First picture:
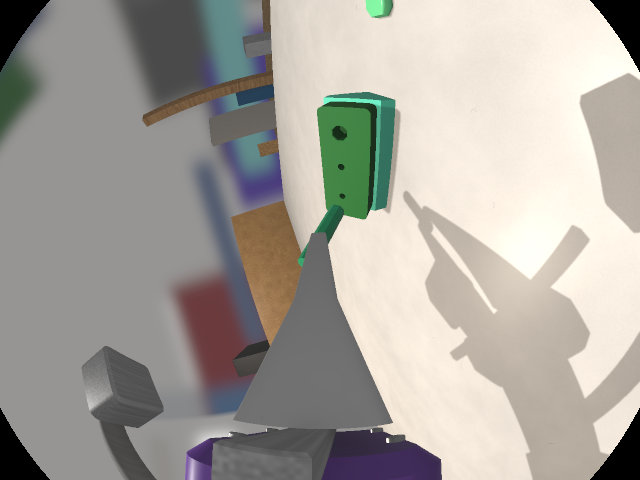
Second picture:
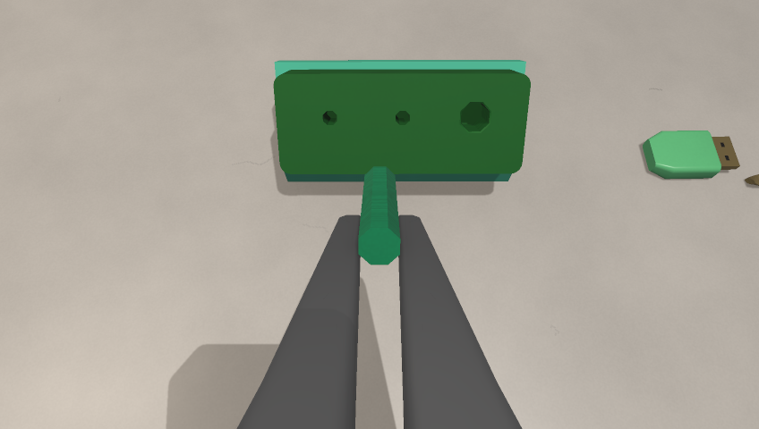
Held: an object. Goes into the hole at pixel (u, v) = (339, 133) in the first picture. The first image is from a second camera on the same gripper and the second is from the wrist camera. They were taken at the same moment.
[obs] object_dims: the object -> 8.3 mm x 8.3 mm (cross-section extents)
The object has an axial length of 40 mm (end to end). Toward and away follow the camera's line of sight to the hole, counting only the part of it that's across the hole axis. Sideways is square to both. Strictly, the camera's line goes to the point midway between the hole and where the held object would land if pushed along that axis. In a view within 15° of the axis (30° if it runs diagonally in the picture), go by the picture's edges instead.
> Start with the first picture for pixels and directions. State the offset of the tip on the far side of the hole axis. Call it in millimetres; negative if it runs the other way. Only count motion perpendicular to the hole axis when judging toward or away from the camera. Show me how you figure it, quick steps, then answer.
The first picture: tip at (336, 210), hole at (339, 133)
The second picture: tip at (379, 181), hole at (475, 117)
Let g be the gap along the axis, d the offset away from the first picture's camera, and s the offset to the right in the first picture
s ≈ 27.4 mm
In the first picture it looks 30.2 mm out along the axis: 0.48 g + 0.86 d - 0.17 s = 30.2
In the second picture it looks -6.6 mm out along the axis: 0.26 g - 0.96 d + 0.13 s = -6.6
Solving: g = 36.1 mm, d = 20.4 mm
So: 20.4
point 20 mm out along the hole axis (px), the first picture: (327, 144)
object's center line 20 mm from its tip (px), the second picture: (379, 208)
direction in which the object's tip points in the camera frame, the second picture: [0.00, -0.39, 0.92]
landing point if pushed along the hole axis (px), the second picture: (379, 149)
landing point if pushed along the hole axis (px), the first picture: (356, 179)
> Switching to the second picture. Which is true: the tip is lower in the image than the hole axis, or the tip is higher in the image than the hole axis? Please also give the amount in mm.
10.9 mm lower
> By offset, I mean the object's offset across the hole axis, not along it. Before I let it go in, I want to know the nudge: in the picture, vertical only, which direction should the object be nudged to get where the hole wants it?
Up
